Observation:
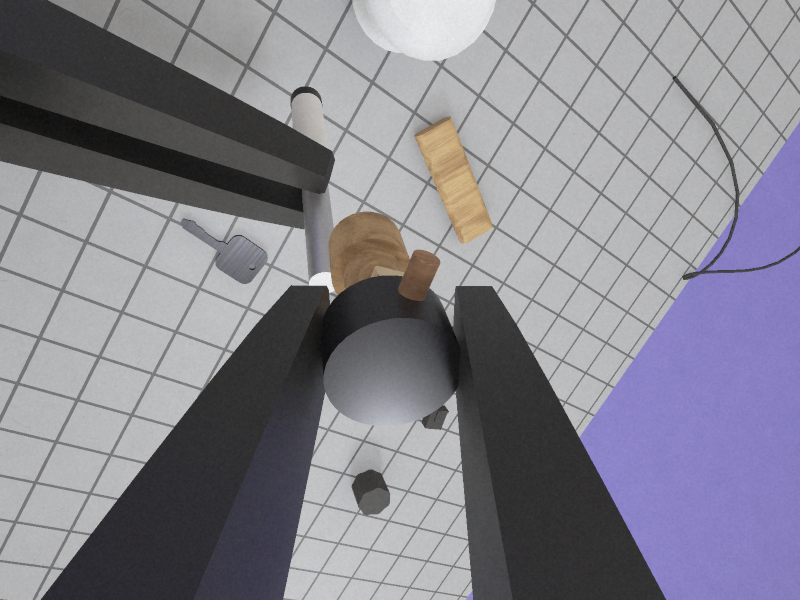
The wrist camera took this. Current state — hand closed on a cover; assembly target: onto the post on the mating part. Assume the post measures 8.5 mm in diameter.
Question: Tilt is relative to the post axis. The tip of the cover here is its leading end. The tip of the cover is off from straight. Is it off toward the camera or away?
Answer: away
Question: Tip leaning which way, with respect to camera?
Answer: Away from the camera.
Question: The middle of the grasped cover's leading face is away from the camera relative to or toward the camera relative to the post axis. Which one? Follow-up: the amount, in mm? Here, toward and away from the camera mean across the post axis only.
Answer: toward, 17.3 mm
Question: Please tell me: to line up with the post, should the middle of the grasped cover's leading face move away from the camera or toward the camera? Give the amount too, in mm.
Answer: away, 17.3 mm
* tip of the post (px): [325, 283]
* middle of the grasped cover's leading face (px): [365, 245]
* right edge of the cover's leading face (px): [401, 240]
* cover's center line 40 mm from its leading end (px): [389, 351]
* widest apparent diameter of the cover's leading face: 74 px
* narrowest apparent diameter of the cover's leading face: 65 px
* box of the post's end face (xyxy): [309, 272, 340, 293]
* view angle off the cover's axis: 27.7°
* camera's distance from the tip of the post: 13.7 cm
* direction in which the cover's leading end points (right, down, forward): [-0.17, -0.54, 0.83]
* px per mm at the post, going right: 3.8
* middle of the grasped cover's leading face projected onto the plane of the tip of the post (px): [362, 230]
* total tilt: 16.9°
